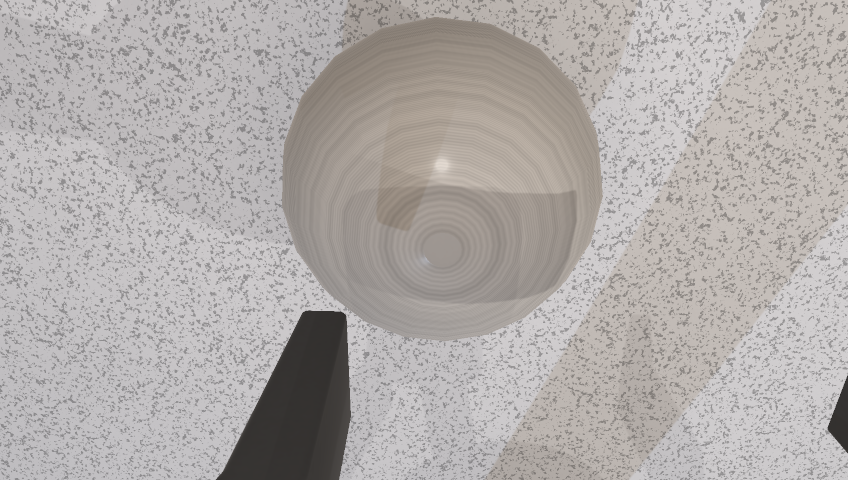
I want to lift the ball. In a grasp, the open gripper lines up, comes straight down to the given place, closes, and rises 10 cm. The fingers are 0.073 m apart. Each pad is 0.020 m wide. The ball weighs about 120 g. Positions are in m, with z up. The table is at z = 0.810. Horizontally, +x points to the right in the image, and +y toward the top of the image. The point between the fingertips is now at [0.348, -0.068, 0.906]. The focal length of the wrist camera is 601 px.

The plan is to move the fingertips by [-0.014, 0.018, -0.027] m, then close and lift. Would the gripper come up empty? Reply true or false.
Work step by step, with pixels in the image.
Open fingertips: [282, 187] and [697, 196]
Their height above the table: 0.069 m
Way in: clear.
The fingers overlap it by 0.003 m from their tips.
They meet a corner or a slope.
That's too steep for friction to hold.
Answer: true

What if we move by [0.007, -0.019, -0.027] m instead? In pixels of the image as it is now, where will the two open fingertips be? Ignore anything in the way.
[405, 362] and [768, 370]

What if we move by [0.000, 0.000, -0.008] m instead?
[355, 339] and [815, 349]
